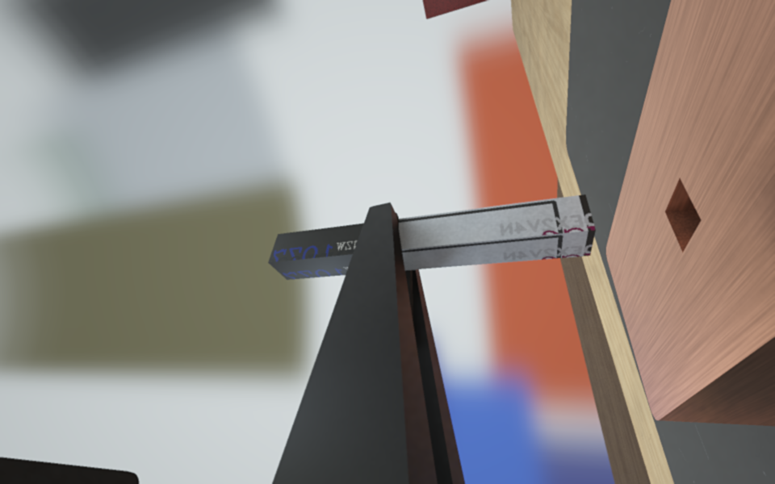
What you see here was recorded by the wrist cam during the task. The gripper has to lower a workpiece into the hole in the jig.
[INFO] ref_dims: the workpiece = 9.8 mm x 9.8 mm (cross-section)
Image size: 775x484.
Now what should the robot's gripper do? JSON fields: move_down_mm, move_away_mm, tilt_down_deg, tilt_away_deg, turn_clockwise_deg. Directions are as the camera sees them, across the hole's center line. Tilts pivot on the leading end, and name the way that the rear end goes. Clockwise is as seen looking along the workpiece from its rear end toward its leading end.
{"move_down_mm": 0.0, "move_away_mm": 0.0, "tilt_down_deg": 0, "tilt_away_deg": 0, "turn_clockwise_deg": 0}

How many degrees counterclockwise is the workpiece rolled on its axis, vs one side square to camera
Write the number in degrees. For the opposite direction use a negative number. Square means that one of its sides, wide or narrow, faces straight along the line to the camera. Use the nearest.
36
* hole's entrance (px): (681, 215)
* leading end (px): (587, 225)
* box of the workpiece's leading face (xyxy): [581, 194, 595, 255]
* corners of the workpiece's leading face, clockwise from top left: (585, 194), (595, 230), (590, 255), (581, 221)
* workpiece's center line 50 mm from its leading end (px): (378, 247)
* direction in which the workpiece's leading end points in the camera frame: [0.94, -0.10, -0.32]
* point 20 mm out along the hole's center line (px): (574, 226)
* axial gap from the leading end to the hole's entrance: 17.3 mm
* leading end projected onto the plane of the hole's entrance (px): (681, 215)
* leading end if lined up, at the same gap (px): (587, 225)
